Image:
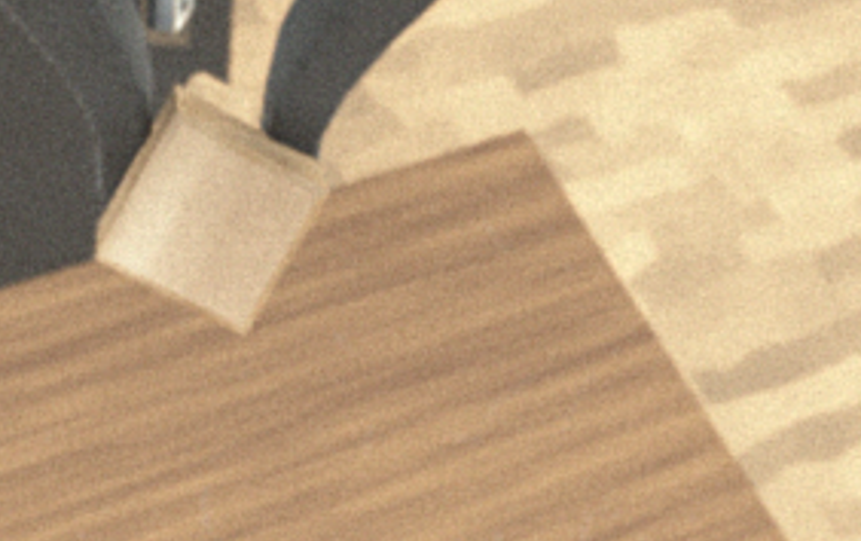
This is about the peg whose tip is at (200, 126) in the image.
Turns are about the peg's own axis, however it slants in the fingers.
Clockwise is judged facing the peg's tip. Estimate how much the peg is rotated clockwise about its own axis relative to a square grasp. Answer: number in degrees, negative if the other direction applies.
-28.4

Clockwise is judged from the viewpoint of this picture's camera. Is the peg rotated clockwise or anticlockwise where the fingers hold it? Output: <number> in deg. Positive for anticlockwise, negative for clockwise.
-28.4

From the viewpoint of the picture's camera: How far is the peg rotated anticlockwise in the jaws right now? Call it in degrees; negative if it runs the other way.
-28.4
